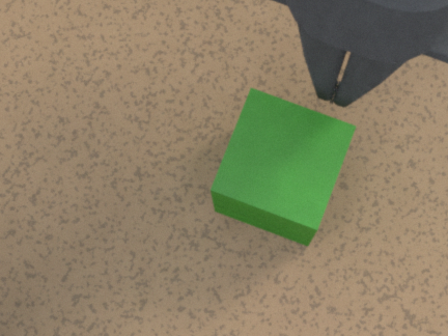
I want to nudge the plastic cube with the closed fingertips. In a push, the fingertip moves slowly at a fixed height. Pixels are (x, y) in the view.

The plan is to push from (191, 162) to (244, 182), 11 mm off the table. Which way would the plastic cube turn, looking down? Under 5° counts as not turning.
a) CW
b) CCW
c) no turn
b
